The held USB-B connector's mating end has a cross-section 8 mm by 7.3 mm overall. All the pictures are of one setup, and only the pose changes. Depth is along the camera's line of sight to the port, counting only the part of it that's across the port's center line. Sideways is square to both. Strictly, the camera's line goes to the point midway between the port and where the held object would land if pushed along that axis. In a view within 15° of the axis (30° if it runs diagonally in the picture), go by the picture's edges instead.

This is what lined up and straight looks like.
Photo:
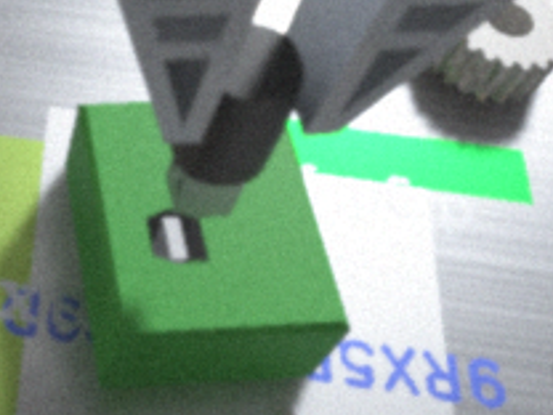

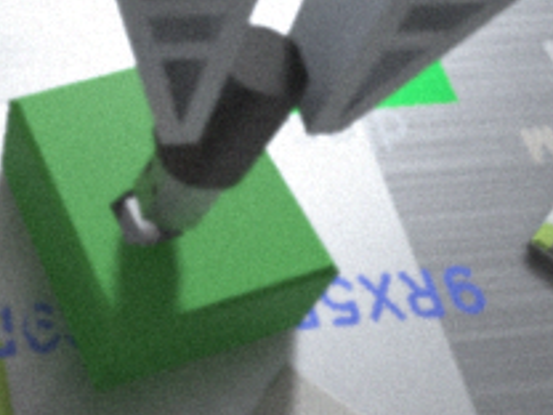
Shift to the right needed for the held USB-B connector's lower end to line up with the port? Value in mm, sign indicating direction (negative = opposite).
-1
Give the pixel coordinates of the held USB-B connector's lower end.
(161, 204)
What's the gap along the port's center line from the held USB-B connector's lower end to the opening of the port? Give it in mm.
4 mm

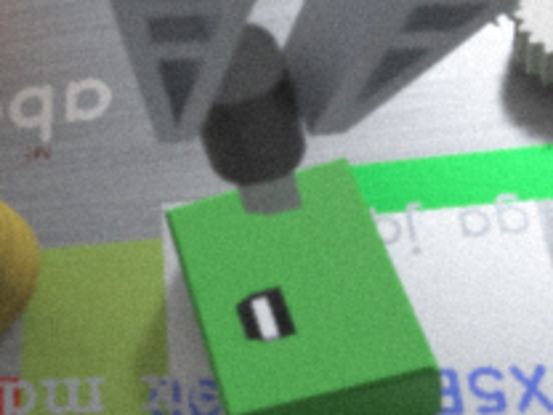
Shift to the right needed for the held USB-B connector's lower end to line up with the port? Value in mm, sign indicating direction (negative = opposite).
-6
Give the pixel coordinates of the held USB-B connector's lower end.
(267, 189)
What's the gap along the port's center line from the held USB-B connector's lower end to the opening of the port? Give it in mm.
40 mm
